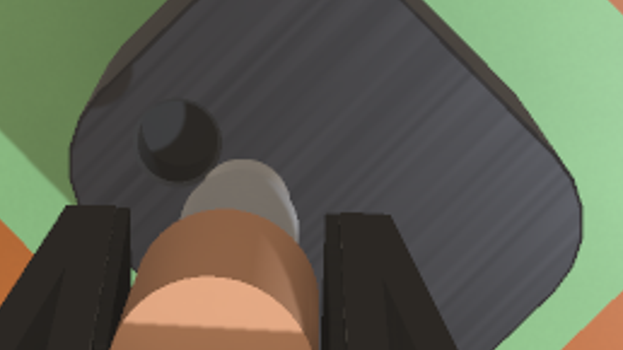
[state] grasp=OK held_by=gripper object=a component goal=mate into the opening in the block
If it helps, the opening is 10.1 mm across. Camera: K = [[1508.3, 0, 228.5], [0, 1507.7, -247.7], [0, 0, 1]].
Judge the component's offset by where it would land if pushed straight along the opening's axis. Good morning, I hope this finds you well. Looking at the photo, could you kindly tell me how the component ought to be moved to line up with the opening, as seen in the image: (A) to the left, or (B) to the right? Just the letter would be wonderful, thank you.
A
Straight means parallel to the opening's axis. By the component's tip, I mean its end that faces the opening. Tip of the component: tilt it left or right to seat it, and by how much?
Left by 2°
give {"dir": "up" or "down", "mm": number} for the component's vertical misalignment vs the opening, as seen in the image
{"dir": "up", "mm": 1.3}
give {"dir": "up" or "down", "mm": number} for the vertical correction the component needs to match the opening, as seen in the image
{"dir": "down", "mm": 1.3}
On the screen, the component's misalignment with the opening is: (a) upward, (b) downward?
(a) upward
